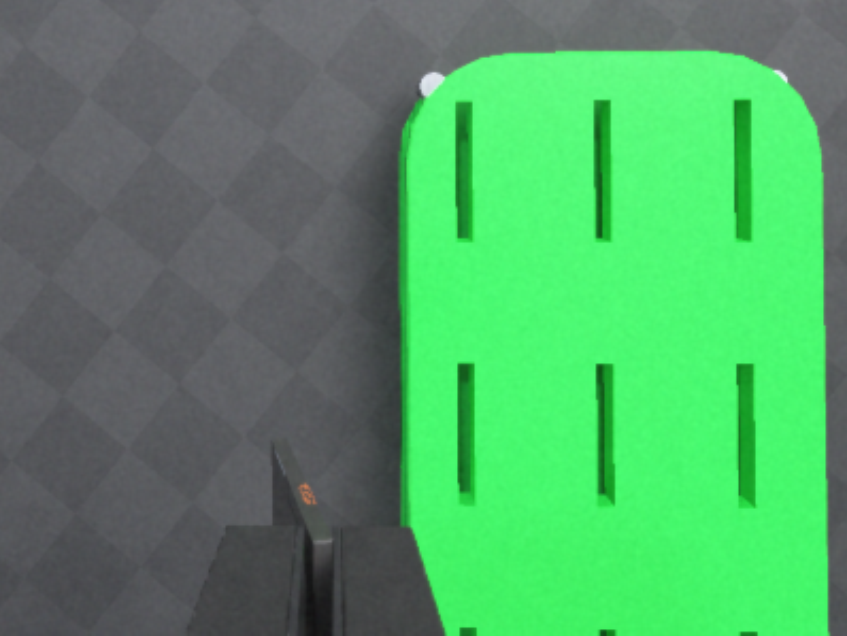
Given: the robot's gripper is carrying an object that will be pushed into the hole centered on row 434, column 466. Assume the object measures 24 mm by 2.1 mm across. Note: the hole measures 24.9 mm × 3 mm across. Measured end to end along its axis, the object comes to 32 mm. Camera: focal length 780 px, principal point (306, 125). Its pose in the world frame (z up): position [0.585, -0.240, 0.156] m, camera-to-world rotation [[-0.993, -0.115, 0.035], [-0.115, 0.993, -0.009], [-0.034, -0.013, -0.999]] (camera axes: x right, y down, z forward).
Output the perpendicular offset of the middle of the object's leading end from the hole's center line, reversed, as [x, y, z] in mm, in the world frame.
[-30.3, -6.0, 0.0]
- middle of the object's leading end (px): (279, 526)
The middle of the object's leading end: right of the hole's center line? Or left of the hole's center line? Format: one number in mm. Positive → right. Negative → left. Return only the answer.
-30.8
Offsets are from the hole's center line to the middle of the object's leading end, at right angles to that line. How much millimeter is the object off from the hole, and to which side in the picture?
30.8 mm to the left
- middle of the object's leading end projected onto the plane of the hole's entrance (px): (290, 445)
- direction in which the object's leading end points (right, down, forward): [-0.18, 0.07, 0.98]
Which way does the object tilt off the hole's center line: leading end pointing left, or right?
left
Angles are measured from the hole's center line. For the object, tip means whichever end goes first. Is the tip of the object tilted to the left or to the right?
The tip is tilted to the left.
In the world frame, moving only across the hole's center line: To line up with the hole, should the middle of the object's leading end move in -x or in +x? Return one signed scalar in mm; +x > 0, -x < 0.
-30.3
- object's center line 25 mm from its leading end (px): (312, 626)
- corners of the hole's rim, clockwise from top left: (457, 362), (474, 362), (475, 505), (458, 505)
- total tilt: 12 degrees
